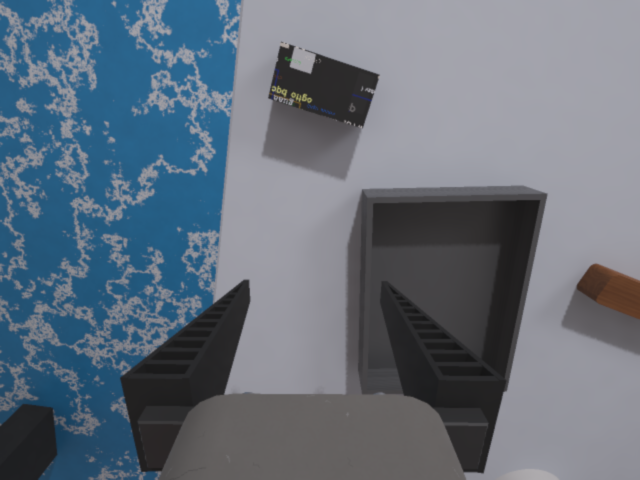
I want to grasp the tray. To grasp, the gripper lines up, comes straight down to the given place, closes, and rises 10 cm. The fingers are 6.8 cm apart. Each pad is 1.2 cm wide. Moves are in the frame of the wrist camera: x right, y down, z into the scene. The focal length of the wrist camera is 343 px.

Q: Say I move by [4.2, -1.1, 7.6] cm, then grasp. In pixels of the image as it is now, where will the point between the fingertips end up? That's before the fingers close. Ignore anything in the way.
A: [373, 261]

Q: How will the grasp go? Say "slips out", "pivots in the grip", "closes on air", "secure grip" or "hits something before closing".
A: secure grip
